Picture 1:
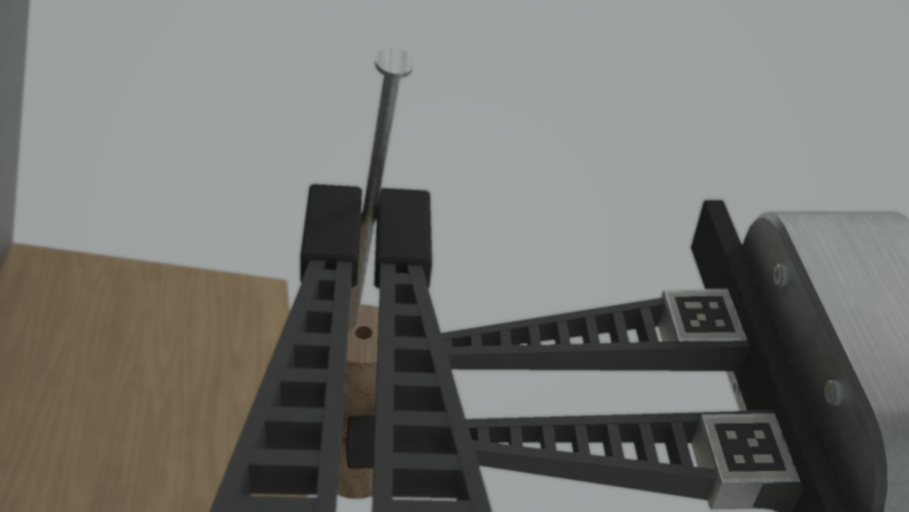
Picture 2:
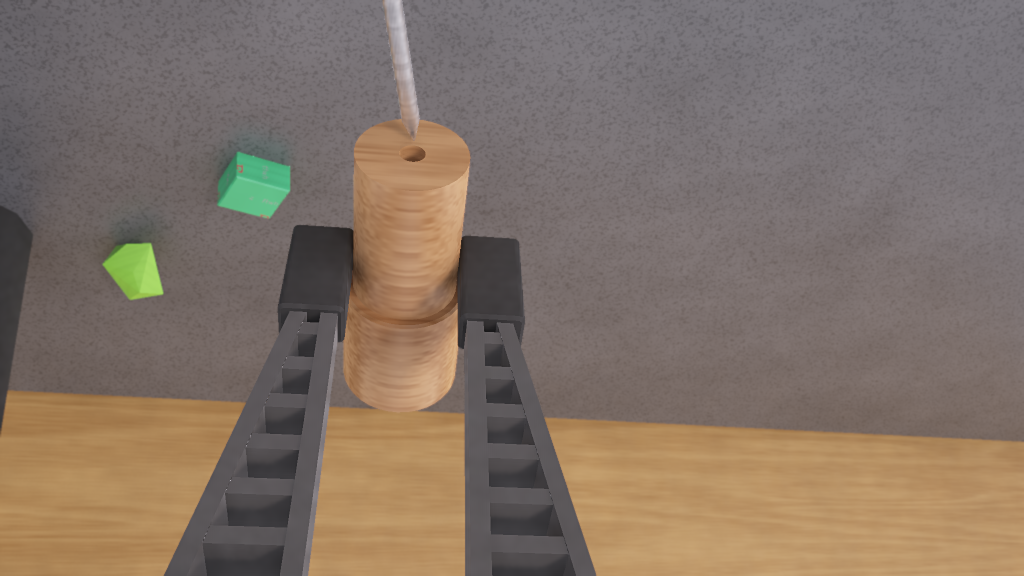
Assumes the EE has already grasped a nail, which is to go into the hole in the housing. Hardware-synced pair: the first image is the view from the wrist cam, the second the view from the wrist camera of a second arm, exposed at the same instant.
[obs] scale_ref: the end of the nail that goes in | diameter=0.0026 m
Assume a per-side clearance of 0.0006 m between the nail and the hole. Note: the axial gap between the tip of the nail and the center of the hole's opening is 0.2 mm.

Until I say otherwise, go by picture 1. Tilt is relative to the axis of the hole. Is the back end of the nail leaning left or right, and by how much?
Right, 4°
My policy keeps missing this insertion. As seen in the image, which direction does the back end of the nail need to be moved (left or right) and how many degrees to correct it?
Left, 4 degrees
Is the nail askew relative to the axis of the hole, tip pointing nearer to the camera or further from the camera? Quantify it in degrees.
Further, 10°
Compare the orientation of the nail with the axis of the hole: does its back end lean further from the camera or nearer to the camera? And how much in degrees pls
Nearer, 10°
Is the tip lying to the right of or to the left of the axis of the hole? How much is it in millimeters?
Left, 3 mm
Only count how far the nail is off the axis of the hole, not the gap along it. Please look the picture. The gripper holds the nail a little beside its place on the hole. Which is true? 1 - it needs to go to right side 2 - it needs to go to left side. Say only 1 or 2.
1
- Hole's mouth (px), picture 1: [363, 332]
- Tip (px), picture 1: [349, 331]
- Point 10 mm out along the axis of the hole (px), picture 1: [365, 298]
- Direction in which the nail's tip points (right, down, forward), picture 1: [-0.18, 0.61, 0.77]
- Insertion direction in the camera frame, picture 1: [-0.10, 0.74, 0.67]
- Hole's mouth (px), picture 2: [412, 153]
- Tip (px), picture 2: [413, 140]
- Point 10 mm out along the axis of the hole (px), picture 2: [416, 94]
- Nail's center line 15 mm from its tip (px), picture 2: [400, 54]
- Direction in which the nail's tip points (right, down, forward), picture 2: [0.05, 0.64, 0.76]
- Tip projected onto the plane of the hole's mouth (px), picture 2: [413, 141]
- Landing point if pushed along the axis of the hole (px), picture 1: [349, 331]
